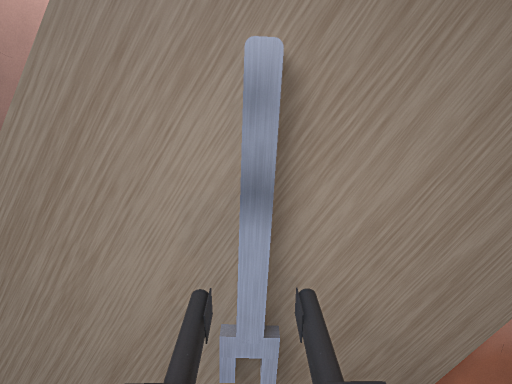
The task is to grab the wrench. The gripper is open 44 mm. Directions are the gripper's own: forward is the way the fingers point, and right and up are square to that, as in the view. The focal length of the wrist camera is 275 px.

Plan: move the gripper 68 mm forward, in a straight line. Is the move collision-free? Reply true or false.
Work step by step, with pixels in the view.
Path of the gripper's tip: [253, 300] to [253, 239]
Height above the table: 31 mm to -37 mm
After 31 mm, a finger hits the table at [289, 255].
Answer: false

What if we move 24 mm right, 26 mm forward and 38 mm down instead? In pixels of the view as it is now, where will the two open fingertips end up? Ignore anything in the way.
[257, 320] and [323, 320]

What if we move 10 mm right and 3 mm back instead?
[230, 304] and [315, 303]

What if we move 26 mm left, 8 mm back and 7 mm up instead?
[155, 301] and [244, 300]

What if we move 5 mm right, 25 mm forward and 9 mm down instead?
[226, 284] and [296, 284]
